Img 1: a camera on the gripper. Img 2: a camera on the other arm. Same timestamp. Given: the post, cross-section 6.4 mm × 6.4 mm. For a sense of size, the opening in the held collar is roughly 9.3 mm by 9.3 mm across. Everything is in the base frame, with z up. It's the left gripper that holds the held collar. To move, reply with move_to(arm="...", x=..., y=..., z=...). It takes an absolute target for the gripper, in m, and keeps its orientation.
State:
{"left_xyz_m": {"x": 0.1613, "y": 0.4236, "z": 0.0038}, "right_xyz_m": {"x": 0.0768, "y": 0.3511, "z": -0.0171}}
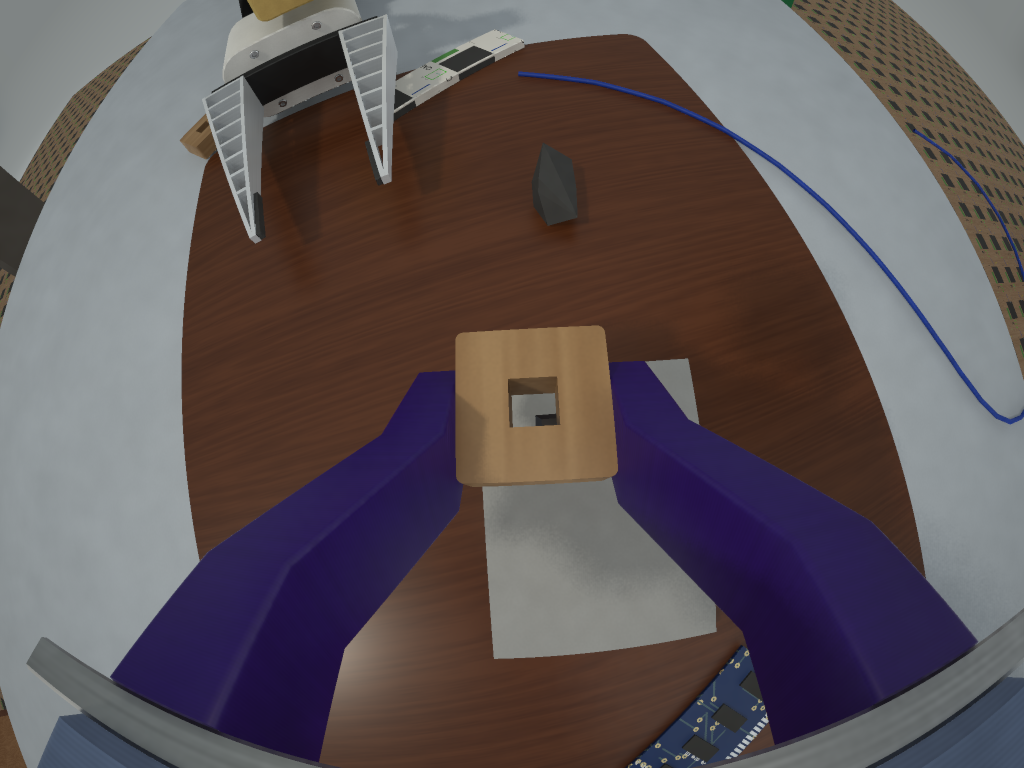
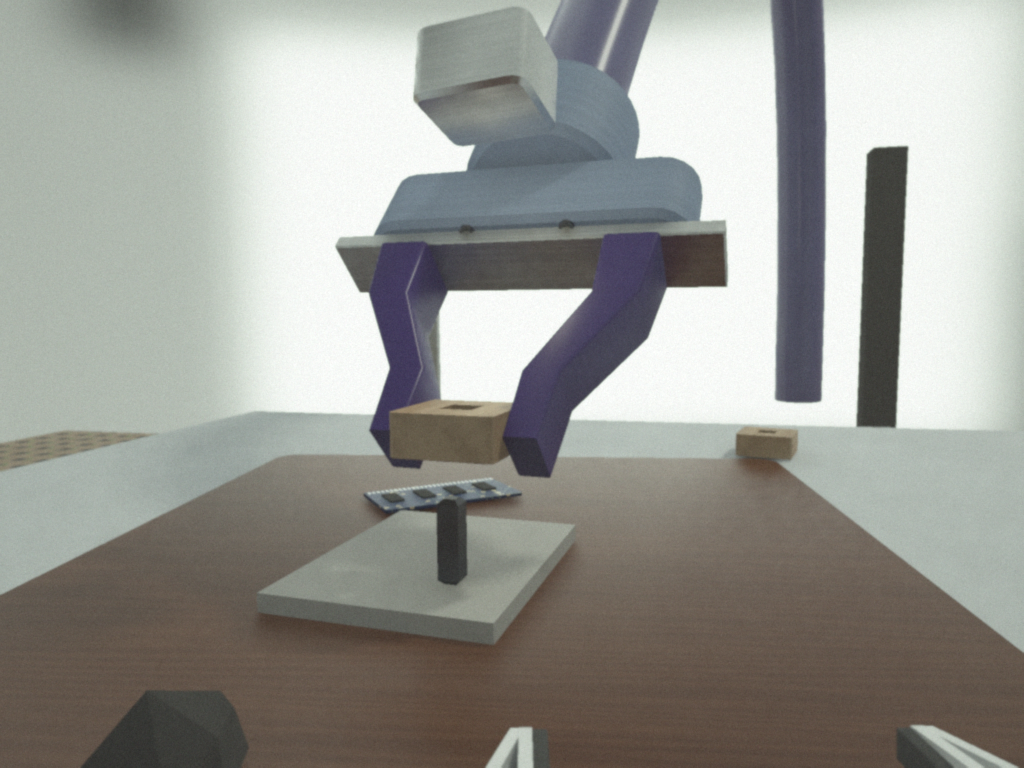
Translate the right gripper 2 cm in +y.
move_to(arm="right", x=0.0768, y=0.3711, z=-0.0171)
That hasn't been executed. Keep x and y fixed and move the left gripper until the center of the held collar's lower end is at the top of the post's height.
move_to(arm="left", x=0.1613, y=0.4236, z=-0.0094)
